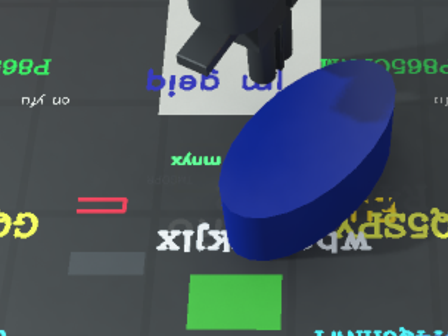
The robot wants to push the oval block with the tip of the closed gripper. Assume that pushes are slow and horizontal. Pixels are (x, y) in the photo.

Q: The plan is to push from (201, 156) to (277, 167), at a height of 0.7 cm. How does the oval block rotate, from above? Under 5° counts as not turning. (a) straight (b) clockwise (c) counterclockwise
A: a

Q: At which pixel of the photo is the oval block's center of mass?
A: (309, 159)
